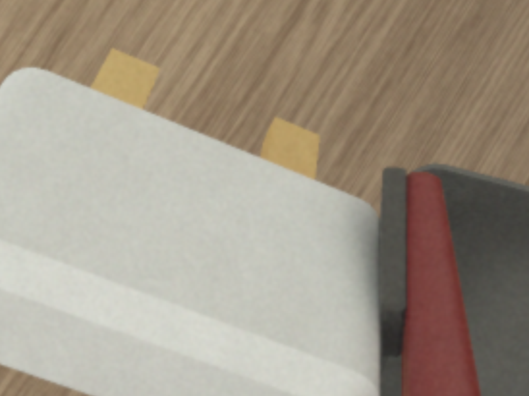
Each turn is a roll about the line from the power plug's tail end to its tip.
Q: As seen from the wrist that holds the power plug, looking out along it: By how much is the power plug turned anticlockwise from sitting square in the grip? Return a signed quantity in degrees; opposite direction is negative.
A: -24
